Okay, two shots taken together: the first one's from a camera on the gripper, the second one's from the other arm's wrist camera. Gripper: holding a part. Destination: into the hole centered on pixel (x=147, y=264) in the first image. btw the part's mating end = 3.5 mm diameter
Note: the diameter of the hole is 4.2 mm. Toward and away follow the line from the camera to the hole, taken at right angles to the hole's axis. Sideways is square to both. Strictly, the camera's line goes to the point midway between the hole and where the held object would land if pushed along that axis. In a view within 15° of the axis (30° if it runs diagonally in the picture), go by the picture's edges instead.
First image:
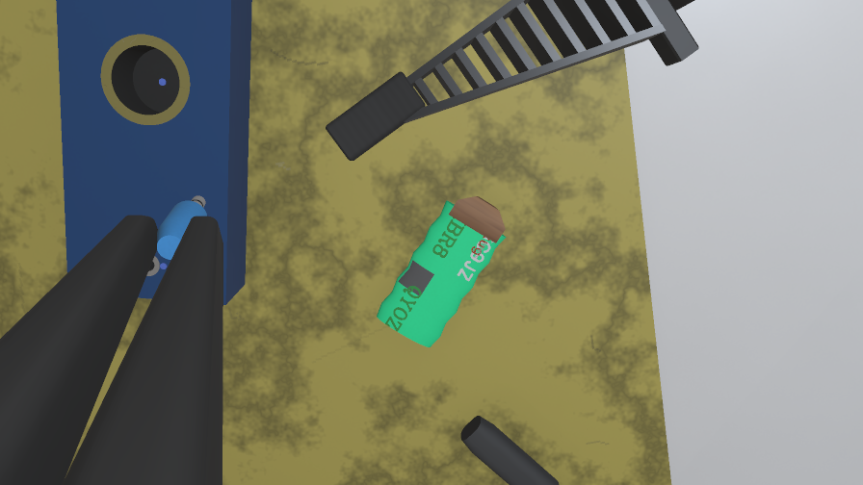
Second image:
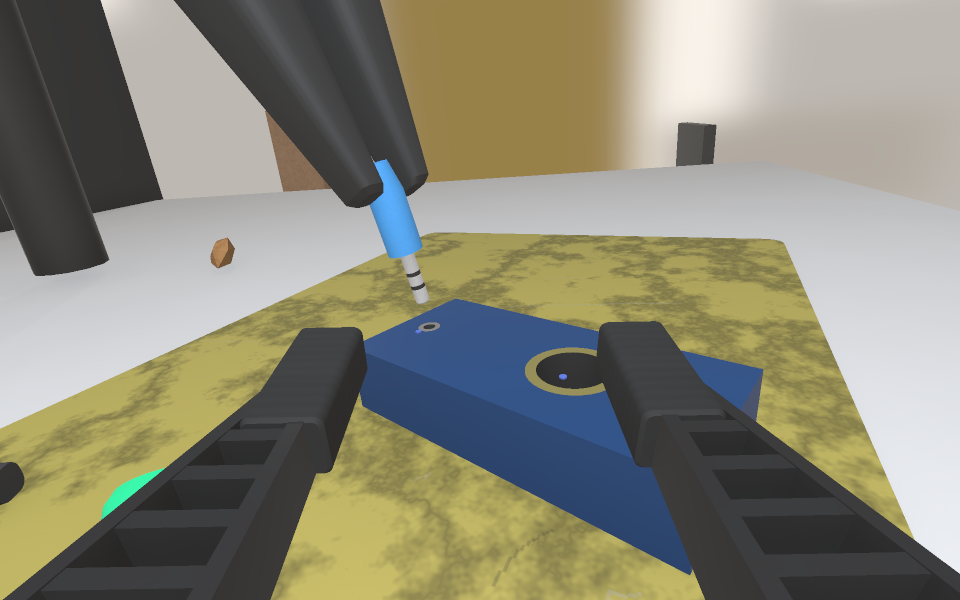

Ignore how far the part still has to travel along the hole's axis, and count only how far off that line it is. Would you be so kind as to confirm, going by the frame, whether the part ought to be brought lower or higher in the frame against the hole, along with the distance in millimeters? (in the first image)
Lower, 8.0 mm
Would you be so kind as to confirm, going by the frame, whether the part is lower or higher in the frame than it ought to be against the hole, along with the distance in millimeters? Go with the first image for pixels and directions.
Higher, 8.0 mm
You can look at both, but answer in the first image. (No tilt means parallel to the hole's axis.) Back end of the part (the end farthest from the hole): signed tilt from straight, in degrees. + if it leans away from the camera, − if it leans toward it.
-4°
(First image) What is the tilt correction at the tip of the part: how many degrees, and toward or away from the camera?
4° toward the camera
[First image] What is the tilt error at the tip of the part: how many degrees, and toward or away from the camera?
4° away from the camera
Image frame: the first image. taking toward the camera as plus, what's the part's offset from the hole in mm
+32.9 mm
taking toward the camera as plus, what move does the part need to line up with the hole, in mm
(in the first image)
-32.9 mm
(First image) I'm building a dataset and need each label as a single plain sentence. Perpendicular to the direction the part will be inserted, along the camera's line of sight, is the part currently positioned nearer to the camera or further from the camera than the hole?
It is positioned nearer to the camera.
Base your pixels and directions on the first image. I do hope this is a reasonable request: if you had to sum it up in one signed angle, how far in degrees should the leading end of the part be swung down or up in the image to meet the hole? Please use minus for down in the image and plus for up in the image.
-10°
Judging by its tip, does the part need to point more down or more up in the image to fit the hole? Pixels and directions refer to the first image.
down
